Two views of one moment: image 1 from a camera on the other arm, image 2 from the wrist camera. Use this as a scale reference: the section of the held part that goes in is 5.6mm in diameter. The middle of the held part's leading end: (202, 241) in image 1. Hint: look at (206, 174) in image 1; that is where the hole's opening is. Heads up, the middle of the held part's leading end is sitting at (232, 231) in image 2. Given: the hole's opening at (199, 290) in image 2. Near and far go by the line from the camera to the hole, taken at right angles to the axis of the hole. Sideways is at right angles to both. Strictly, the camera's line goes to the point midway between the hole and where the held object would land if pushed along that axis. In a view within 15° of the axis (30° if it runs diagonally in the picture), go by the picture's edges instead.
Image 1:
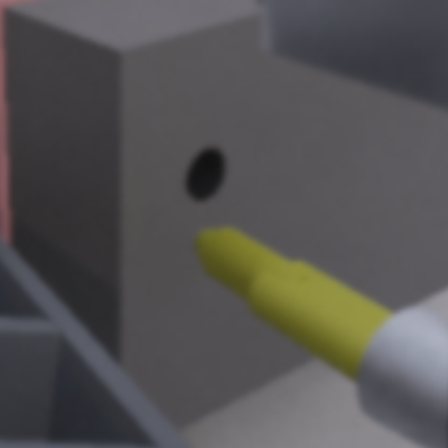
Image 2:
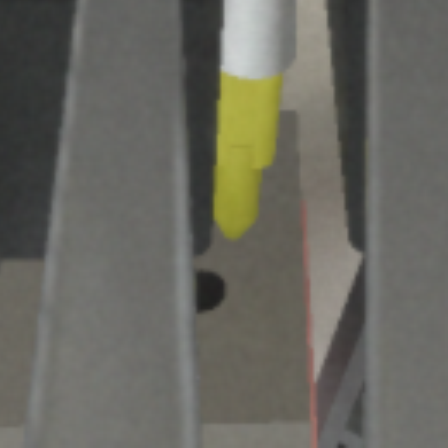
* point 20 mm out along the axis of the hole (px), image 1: (362, 249)
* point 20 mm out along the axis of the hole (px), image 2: (192, 145)
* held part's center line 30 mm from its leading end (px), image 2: (253, 17)
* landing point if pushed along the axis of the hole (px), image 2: (233, 255)
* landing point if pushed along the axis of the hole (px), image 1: (179, 228)
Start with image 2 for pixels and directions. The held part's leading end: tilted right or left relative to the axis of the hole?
left
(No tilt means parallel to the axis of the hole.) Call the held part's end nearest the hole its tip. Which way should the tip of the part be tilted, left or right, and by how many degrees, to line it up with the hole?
Right, 6 degrees
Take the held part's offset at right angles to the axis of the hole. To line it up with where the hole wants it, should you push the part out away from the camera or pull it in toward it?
Pull in
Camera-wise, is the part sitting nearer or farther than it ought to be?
farther
